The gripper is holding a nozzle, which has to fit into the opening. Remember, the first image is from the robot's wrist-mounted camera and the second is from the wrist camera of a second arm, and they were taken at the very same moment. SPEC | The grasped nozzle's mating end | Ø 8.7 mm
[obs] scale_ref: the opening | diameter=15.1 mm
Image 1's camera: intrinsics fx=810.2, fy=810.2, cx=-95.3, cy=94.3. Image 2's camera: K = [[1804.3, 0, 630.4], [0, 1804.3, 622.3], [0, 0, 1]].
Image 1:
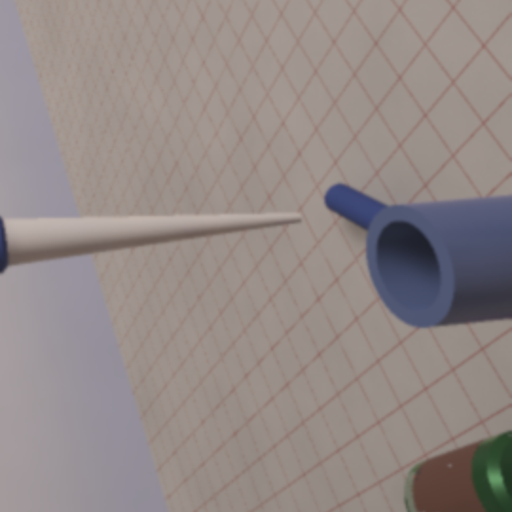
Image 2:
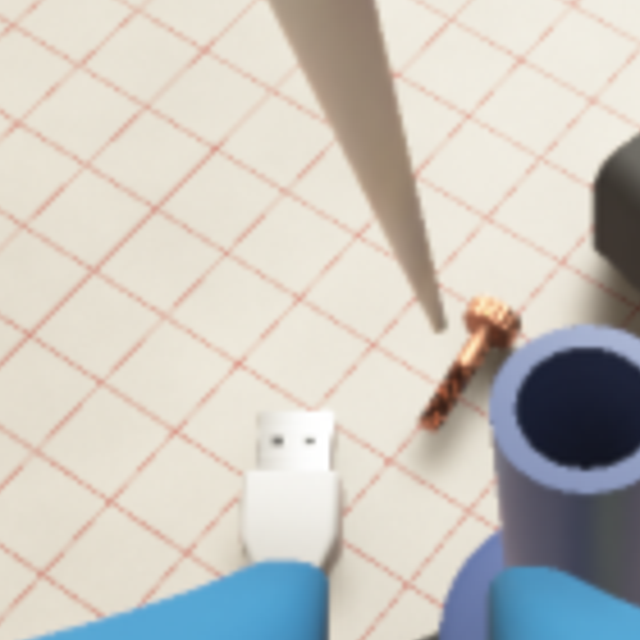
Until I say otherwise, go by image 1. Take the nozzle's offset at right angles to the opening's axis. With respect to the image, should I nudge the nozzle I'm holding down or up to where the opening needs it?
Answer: down
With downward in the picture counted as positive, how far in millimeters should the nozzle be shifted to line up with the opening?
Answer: +9.8 mm
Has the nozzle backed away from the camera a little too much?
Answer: Yes
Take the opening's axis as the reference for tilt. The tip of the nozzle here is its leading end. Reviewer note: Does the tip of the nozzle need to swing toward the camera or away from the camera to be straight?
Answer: The tip needs to swing 6.8° away from the camera.
